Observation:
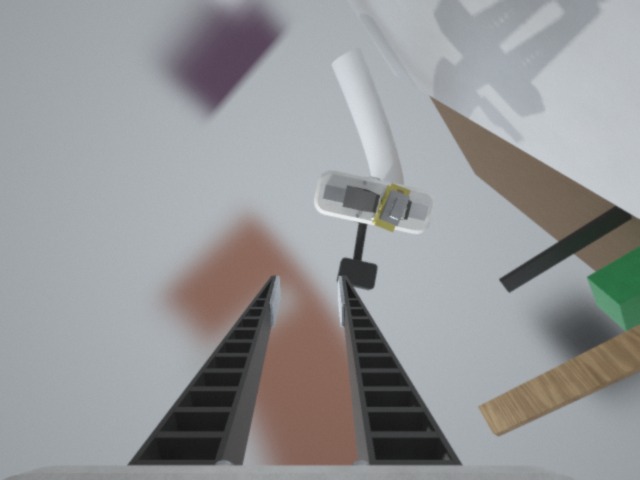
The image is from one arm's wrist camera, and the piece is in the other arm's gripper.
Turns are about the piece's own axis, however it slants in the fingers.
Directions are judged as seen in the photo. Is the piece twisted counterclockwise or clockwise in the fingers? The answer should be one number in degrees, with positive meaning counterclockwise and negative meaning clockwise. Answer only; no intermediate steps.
-9
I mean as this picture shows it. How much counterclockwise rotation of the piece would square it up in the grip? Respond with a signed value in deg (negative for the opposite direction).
9
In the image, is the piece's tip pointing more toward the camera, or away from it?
Toward
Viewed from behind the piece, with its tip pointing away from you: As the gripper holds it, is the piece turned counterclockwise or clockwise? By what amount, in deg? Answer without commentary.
Counterclockwise, 9°
